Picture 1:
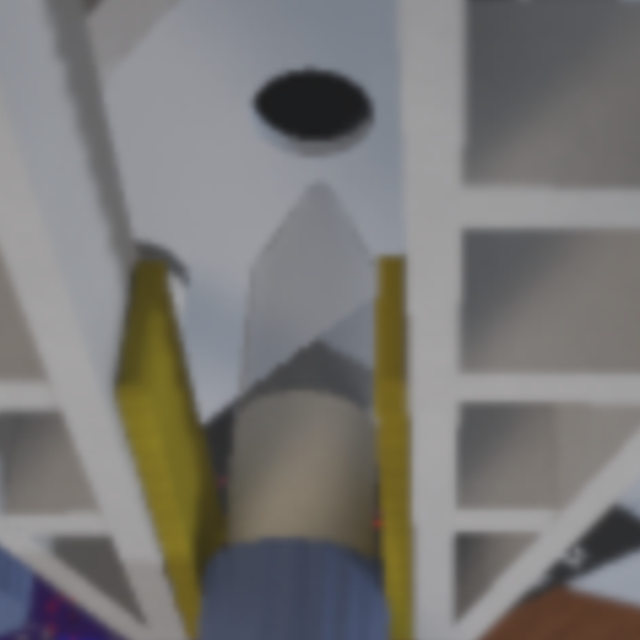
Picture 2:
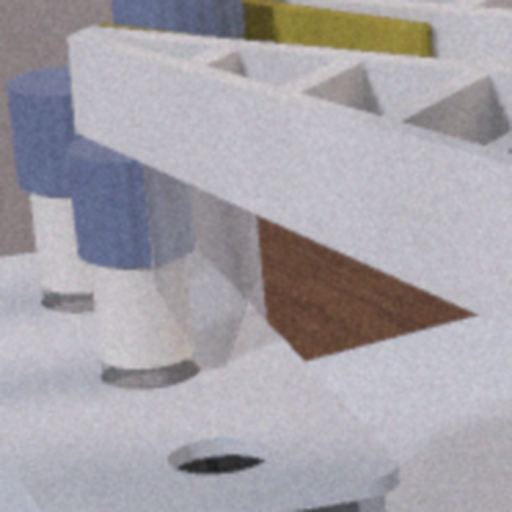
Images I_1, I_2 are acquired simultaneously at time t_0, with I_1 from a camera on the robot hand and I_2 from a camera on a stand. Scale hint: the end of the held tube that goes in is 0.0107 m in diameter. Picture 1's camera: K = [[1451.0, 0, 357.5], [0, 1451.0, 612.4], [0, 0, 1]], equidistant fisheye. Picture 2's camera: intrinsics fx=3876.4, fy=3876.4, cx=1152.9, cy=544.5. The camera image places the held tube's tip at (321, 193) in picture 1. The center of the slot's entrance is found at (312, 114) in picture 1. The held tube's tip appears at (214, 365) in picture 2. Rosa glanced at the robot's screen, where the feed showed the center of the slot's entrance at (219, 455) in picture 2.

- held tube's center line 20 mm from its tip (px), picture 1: (308, 385)
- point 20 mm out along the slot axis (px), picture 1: (302, 282)
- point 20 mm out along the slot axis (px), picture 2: (202, 284)
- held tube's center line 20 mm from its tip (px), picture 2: (196, 188)
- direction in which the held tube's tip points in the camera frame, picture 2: [0.01, 0.93, 0.37]
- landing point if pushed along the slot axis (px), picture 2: (224, 461)
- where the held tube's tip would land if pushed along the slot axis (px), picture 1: (325, 102)
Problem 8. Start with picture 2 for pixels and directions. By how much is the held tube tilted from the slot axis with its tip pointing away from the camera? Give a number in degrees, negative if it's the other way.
-1
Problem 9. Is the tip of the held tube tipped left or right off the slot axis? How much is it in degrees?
0°
